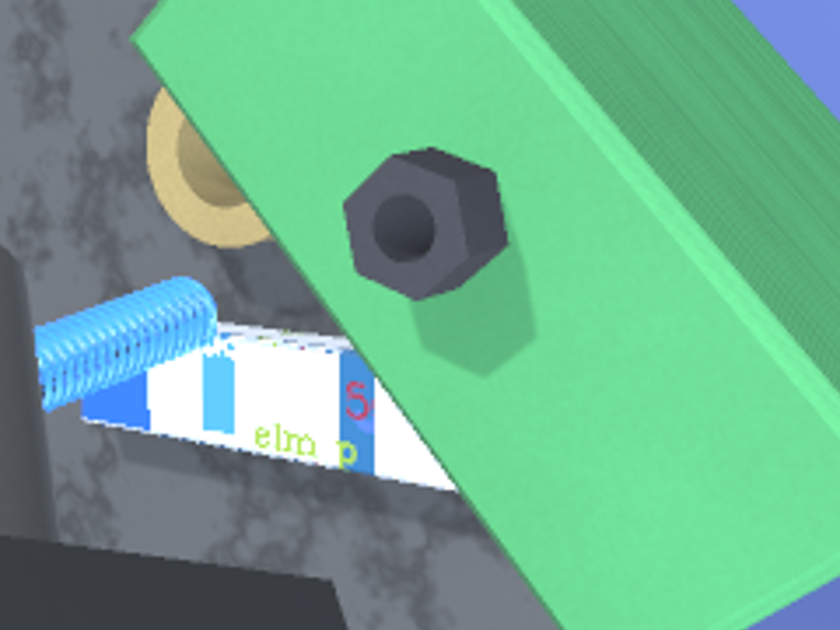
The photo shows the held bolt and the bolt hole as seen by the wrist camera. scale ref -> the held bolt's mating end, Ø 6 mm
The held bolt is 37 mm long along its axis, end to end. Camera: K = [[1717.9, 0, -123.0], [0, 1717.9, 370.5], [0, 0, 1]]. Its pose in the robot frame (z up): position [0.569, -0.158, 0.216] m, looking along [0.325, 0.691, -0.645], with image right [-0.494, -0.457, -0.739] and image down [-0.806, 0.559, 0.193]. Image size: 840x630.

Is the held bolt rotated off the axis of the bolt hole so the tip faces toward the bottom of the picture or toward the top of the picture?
up
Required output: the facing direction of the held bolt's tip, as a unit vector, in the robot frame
[0.04, -0.07, -1.00]
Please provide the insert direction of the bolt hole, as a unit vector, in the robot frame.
[0.00, 0.00, -1.00]
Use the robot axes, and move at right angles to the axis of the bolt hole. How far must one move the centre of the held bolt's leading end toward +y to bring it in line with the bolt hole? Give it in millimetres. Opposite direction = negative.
+1.8
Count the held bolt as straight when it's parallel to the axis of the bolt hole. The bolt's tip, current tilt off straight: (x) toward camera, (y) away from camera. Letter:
x
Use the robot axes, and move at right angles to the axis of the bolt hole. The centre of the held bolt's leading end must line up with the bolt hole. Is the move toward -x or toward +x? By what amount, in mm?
3.2 mm +x
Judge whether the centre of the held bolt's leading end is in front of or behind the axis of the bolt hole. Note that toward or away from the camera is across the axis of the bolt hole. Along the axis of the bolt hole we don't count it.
in front
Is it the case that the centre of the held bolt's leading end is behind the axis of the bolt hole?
no
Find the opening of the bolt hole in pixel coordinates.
[403, 228]
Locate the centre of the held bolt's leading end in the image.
[189, 312]
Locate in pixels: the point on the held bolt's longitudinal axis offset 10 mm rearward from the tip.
[102, 346]
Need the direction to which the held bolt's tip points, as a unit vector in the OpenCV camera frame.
[0.75, -0.27, 0.61]
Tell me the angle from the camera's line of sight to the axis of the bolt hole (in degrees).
32
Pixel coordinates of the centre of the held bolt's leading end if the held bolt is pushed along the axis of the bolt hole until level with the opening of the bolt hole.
[437, 244]
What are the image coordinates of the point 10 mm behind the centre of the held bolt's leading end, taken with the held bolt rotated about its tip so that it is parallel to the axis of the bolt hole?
[104, 336]
